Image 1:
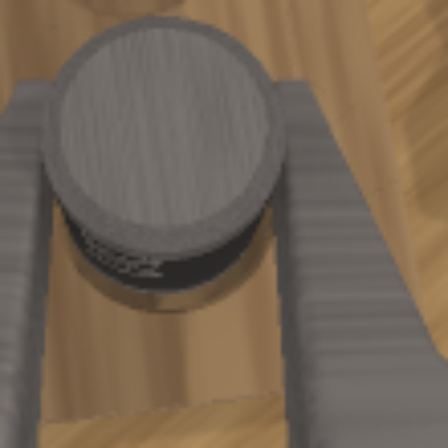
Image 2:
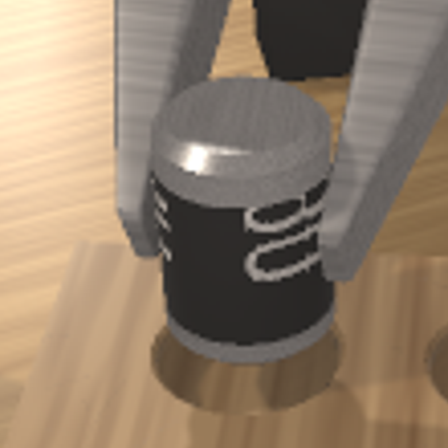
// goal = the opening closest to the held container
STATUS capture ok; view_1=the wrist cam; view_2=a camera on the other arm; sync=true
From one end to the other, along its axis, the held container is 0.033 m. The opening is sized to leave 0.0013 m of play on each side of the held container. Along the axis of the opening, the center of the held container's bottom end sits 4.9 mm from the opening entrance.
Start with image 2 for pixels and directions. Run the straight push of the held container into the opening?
Yes. It's lined up and straight, so push it straight in.

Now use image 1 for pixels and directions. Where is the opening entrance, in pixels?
(166, 204)

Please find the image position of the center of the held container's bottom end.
(162, 200)

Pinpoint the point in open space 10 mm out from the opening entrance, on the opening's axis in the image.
(167, 186)

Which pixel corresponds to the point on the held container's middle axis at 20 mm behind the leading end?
(162, 159)

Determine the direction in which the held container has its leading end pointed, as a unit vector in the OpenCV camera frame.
[0.00, 0.42, 0.91]

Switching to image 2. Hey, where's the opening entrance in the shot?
(248, 351)

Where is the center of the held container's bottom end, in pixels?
(251, 321)

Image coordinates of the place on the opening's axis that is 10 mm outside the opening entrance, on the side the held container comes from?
(245, 293)

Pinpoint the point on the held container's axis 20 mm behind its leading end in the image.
(245, 199)

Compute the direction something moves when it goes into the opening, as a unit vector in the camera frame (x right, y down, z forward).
[-0.03, 0.80, 0.60]

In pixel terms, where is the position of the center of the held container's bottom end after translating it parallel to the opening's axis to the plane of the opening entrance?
(253, 349)

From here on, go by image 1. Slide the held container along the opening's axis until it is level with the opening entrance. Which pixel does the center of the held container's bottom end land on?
(162, 208)

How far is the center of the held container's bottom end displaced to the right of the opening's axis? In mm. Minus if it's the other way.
-0.5

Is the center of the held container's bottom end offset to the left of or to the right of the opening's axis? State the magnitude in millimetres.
0.5 mm left
